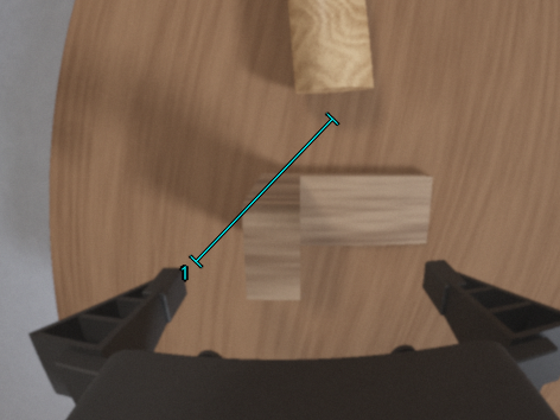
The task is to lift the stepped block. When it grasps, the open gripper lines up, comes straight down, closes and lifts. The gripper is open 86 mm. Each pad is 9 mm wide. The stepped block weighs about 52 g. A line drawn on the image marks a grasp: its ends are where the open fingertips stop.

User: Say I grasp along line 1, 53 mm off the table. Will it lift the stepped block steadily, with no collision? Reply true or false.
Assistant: false
